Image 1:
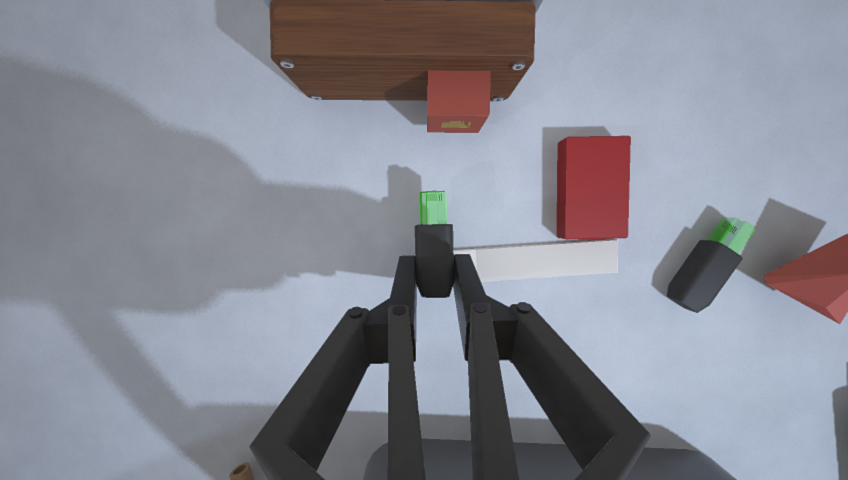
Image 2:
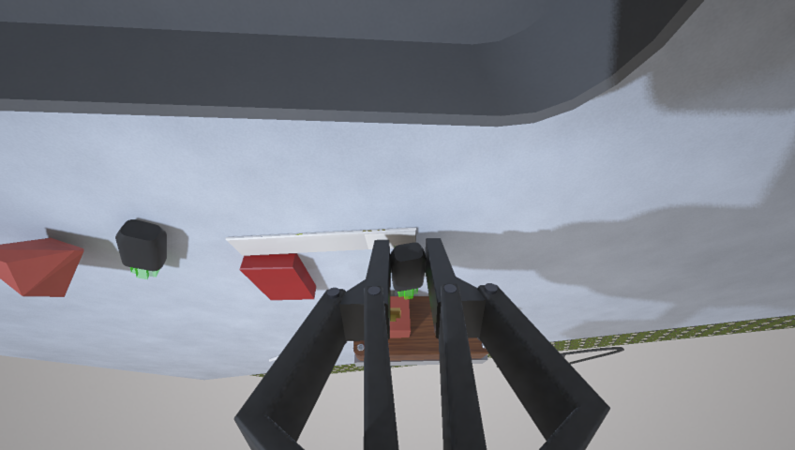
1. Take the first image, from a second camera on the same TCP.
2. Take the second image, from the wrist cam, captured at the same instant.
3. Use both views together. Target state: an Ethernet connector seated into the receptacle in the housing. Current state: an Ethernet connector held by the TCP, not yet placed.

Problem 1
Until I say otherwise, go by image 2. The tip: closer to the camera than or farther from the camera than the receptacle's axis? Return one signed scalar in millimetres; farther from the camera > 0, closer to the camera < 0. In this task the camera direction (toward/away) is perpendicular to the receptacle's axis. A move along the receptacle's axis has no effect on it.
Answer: +5
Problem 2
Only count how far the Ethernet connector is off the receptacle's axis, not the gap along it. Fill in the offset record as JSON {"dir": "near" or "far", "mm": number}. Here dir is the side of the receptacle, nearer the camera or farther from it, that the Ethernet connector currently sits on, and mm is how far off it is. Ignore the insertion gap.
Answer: {"dir": "far", "mm": 5}
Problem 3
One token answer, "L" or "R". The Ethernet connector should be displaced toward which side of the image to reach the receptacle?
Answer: L
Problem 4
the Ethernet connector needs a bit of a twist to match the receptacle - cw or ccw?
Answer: cw
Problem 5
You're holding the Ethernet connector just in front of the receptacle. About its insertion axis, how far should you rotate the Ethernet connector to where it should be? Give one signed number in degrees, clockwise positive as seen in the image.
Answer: +9°
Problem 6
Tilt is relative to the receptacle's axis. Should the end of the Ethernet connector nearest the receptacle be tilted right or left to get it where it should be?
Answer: left
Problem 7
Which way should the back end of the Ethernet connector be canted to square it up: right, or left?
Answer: It should be canted right.
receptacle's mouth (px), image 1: x=455, y=125
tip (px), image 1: x=433, y=191
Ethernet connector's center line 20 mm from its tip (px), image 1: x=434, y=235
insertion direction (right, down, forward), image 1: [0.01, -1.00, -0.07]
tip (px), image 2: x=407, y=290
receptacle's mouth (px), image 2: x=391, y=313
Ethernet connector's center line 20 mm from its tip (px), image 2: x=407, y=276
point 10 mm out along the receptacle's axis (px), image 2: x=391, y=308
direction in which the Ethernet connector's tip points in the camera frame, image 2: [0.02, 0.57, 0.82]
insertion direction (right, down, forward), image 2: [-0.02, 0.58, 0.82]
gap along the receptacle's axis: 29 mm
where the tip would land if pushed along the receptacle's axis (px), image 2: x=405, y=306
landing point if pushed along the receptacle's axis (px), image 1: x=433, y=128
